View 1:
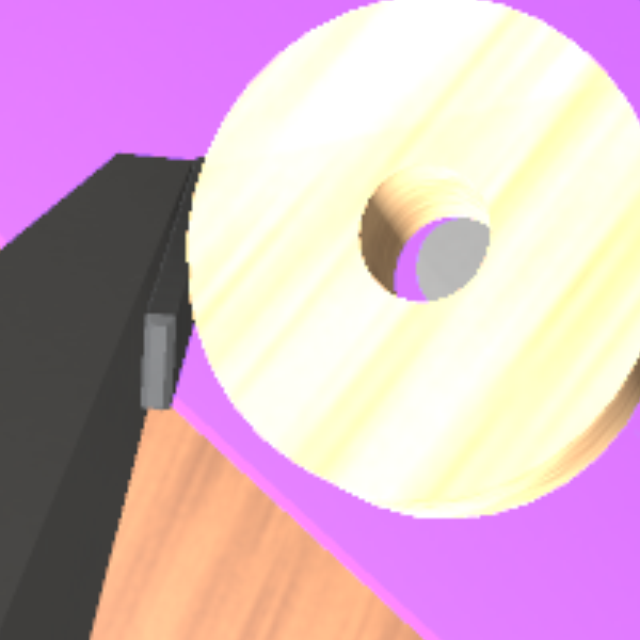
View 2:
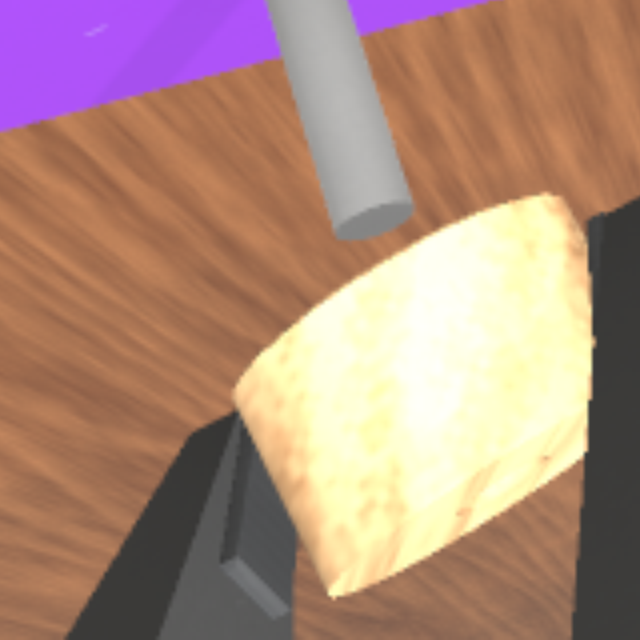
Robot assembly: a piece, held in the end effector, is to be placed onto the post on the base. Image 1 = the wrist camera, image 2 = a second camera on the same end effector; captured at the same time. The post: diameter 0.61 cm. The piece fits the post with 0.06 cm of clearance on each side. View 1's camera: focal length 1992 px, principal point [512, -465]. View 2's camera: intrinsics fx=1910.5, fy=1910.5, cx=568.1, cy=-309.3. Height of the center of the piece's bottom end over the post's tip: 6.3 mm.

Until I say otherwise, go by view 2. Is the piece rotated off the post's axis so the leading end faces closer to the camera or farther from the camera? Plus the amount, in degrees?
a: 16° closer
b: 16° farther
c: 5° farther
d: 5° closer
d
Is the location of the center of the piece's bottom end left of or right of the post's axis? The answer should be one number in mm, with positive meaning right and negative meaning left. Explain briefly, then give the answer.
Leading end at [402, 298], post at [375, 221]
Gap along the axis ≈ 6.3 mm
Pushed straight on, it lands at [376, 216]
Its miss has a component of 2.9 px right
Scale that way ≈ 13.86 px/mm
Offset = 2.9 / 13.86 = 0.2 mm
=> 0.2
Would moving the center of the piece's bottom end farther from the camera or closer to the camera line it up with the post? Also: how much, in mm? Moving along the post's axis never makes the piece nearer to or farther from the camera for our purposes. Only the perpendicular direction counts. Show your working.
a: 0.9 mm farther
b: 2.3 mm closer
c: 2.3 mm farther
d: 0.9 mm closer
Leading end at [402, 298], post at [375, 221]
Gap along the axis ≈ 6.3 mm
Pushed straight on, it lands at [376, 216]
Its miss has a component of 4.0 px closer to the camera
Scale that way ≈ 4.68 px/mm
Offset = 4.0 / 4.68 = 0.9 mm
=> a
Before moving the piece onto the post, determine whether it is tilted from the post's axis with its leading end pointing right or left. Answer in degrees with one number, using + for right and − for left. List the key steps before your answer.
Leading end at [402, 298]
10 mm back along its center line: [471, 425]
If it were straight, that would be at [445, 436]
The difference has a component of 27.8 px right
At about 14.74 px/mm, that's 27.8 / 14.74 = 1.9 mm
Its back end leans asin(1.9 / 10) = 11° that way, so its leading end points left
=> -11
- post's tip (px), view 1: [463, 267]
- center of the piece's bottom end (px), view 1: [454, 277]
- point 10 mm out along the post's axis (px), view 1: [465, 266]
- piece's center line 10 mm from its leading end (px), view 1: [434, 247]
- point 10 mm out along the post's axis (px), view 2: [415, 352]
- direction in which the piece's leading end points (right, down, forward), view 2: [-0.51, -0.75, 0.42]
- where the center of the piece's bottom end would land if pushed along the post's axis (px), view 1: [453, 277]
